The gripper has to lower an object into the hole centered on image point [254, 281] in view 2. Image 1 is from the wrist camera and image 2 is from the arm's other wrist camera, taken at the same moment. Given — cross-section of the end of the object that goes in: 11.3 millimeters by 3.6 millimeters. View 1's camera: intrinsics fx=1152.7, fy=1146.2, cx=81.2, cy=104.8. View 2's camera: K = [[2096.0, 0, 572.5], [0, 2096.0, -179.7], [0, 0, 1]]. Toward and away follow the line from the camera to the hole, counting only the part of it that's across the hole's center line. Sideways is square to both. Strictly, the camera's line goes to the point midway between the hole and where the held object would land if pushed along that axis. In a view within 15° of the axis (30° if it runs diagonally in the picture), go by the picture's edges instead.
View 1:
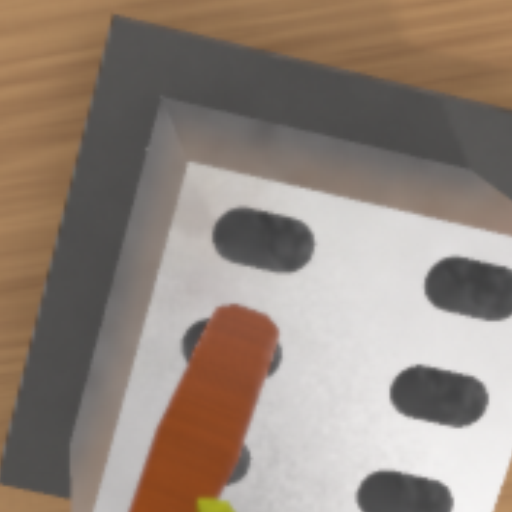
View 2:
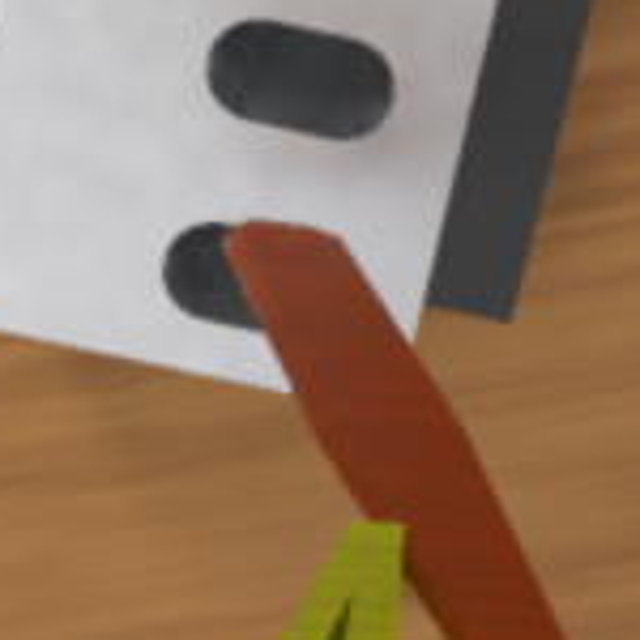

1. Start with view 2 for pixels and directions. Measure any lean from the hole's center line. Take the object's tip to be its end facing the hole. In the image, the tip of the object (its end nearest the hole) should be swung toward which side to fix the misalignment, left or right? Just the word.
right
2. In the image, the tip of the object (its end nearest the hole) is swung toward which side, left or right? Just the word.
left
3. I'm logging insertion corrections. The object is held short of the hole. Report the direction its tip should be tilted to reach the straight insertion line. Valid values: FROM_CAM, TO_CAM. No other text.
TO_CAM
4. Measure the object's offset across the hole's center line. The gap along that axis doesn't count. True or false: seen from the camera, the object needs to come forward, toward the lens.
False
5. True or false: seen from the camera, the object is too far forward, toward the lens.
True
